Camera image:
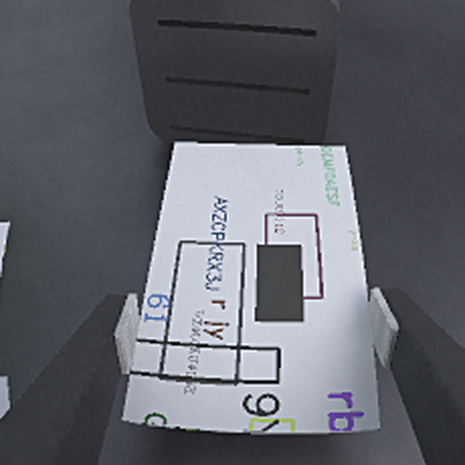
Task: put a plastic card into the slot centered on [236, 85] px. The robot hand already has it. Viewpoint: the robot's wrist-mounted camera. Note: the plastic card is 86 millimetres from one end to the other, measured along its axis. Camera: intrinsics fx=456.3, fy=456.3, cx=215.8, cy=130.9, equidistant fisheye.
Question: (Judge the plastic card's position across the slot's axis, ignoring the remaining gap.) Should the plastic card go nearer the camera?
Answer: No
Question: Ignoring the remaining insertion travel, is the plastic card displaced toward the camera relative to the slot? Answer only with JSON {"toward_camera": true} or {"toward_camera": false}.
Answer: {"toward_camera": true}
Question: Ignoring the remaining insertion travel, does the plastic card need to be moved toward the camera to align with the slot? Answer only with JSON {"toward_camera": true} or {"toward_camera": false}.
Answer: {"toward_camera": false}
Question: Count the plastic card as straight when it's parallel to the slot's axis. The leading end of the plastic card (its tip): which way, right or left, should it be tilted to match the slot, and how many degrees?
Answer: Right, 7°
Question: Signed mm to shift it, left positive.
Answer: 12.7 mm
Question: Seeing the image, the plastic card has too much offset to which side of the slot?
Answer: The right
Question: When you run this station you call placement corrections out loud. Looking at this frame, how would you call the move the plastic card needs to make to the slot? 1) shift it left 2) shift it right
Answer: 1
